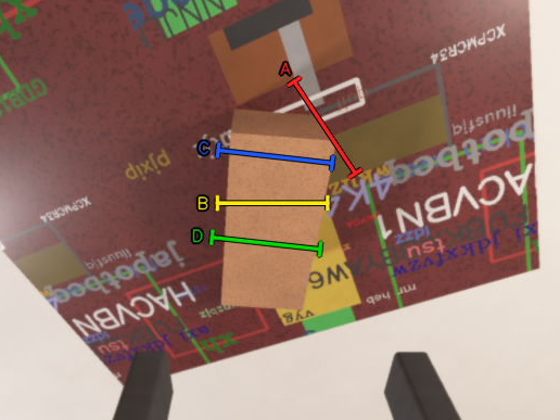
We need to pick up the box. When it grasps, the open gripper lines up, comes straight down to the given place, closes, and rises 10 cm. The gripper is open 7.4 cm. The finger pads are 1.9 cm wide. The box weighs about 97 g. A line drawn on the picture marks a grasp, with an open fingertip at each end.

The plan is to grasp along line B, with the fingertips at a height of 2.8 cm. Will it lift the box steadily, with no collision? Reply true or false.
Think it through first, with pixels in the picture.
Open fingertips: (217, 203) and (327, 202)
Way in: clear.
The fingers overlap it by 2.7 cm from their tips.
Width at the pads: 5.8 cm
Once gripped, the pads press on it about 5° from head-on.
Weight: about 97 g
Center of mass: (269, 212), 0.8 cm horizontally from the middle of where it's gripped
The pads can hold that.
Answer: true
